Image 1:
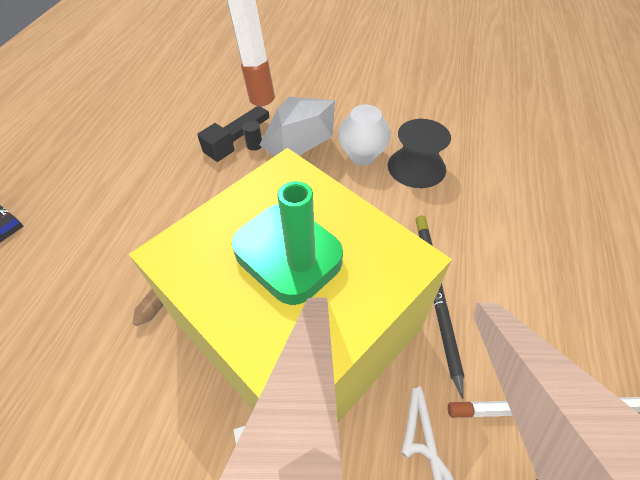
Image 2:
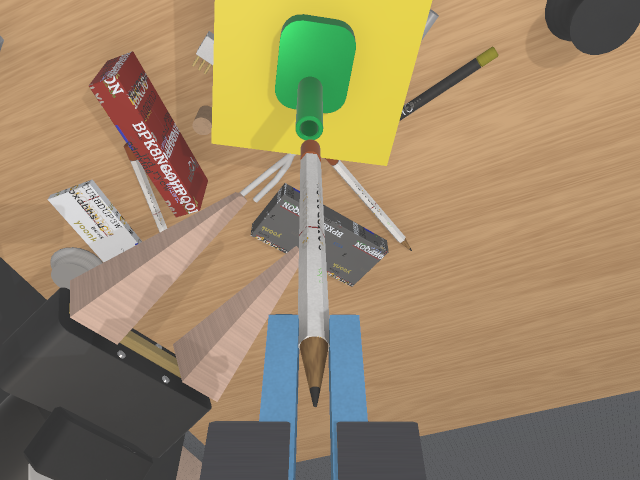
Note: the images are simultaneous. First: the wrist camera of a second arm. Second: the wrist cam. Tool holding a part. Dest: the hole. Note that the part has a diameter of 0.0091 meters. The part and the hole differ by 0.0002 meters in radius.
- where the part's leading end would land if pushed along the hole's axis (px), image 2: (311, 108)
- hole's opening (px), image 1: (295, 193)
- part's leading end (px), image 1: (262, 100)
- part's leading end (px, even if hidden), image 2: (310, 147)
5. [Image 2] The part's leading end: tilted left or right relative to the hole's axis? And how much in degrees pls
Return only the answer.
left, 1 degree
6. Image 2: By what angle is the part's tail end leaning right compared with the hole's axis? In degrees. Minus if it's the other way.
1
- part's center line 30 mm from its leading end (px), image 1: (243, 10)
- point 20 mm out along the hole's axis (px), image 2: (308, 148)
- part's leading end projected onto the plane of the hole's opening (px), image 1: (274, 180)
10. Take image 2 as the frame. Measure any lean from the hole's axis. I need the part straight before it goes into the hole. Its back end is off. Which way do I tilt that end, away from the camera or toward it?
Away from the camera.
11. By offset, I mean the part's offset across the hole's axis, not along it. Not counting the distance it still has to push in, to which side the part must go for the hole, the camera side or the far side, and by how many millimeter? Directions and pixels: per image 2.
To the far side, 12 mm.
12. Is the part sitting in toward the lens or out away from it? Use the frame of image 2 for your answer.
in
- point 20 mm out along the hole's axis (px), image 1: (291, 157)
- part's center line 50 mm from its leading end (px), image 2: (311, 202)
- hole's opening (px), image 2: (309, 129)
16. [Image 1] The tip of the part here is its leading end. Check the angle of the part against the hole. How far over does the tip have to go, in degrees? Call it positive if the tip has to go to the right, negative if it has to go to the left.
-4°
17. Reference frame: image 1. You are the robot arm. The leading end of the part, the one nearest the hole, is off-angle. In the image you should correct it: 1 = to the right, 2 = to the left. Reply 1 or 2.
2
